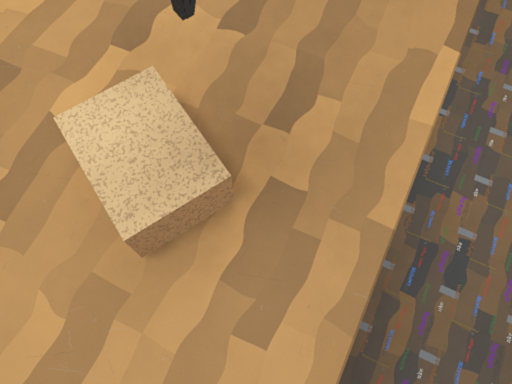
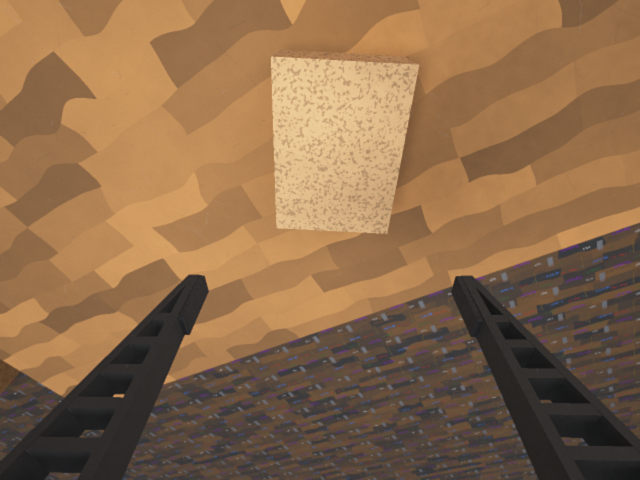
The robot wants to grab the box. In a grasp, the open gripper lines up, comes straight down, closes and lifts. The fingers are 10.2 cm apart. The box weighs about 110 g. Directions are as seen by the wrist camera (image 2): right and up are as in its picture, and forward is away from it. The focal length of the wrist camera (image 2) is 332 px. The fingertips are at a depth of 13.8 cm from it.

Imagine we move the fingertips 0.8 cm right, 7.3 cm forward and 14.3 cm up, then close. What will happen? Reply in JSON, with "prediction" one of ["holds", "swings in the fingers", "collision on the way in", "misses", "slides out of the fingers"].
{"prediction": "slides out of the fingers"}

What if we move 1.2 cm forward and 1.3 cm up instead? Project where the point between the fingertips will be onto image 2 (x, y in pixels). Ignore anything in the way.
(328, 250)

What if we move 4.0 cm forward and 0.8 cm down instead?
(326, 288)

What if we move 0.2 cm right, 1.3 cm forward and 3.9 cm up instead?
(333, 193)

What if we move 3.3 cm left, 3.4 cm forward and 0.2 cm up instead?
(263, 270)

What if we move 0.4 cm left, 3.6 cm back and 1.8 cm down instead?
(318, 357)

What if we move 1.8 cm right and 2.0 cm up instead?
(373, 234)

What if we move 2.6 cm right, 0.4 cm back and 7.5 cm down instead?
(392, 471)
